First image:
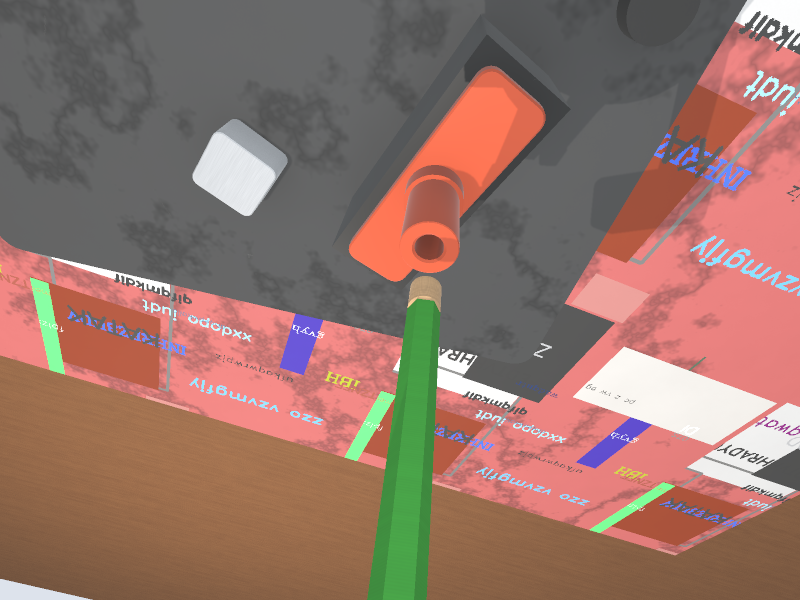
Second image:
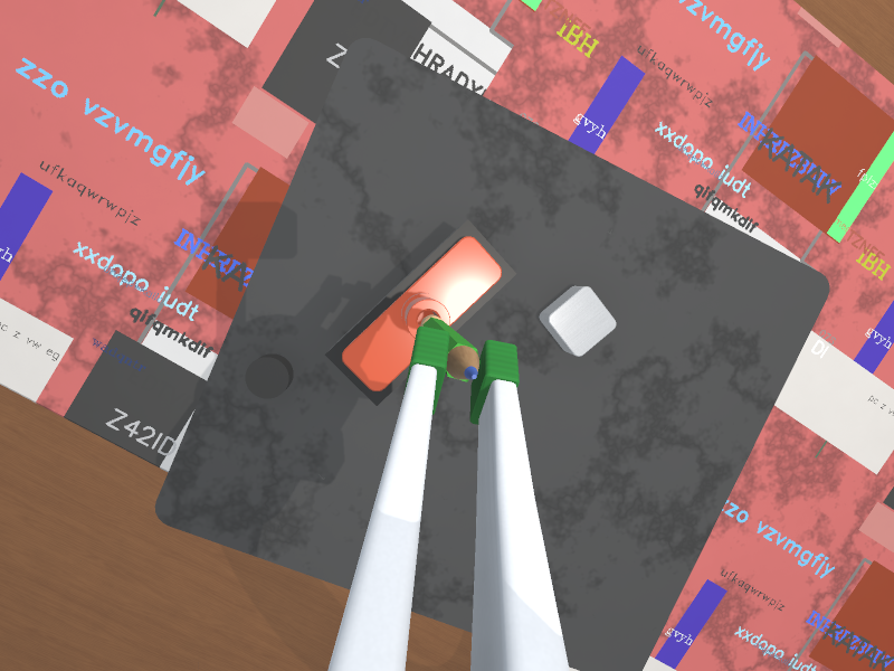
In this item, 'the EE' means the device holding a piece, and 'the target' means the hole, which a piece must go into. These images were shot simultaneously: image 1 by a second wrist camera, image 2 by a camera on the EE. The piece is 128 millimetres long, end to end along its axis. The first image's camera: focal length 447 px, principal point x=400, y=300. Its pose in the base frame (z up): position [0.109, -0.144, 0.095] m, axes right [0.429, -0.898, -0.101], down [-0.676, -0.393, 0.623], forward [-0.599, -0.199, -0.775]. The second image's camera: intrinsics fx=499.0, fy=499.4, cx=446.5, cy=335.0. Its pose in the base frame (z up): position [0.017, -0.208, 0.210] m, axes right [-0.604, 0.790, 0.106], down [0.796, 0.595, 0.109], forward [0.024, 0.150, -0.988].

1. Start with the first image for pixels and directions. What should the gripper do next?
It's lined up and straight, so slide it straight in.
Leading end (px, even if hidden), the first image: x=426, y=286
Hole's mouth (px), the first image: x=429, y=248
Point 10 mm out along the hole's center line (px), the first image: x=427, y=263
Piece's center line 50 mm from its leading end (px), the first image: x=415, y=404
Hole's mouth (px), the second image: x=428, y=321
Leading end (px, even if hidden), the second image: x=431, y=325
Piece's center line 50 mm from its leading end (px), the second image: x=441, y=337
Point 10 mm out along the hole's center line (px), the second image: x=429, y=323
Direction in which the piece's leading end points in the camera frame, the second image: [-0.11, -0.11, 0.99]
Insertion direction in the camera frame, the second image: [-0.11, -0.11, 0.99]
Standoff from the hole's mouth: 24.7 mm
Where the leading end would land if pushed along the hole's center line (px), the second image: x=428, y=321
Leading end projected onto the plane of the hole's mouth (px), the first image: x=429, y=248

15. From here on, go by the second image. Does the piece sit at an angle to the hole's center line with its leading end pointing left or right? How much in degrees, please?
0 degrees
